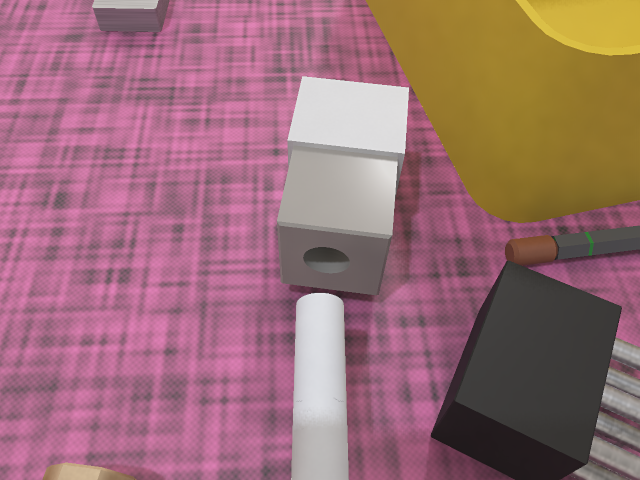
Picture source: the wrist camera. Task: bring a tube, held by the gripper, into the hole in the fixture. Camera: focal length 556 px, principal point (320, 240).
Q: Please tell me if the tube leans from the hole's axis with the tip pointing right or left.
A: Left

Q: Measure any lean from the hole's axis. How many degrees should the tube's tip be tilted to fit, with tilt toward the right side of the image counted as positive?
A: 7.5°

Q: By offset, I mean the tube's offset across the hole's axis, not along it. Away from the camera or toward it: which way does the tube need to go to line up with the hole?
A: away

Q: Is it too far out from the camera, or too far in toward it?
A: Too far in toward the camera, 7 mm.

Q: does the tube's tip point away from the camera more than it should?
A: yes
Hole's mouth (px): (326, 260)
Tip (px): (319, 305)
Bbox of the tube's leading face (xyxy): [296, 293, 343, 316]
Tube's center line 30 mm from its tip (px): (319, 452)
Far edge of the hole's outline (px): (324, 272)
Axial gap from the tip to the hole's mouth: 16 mm
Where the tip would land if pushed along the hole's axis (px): (329, 244)
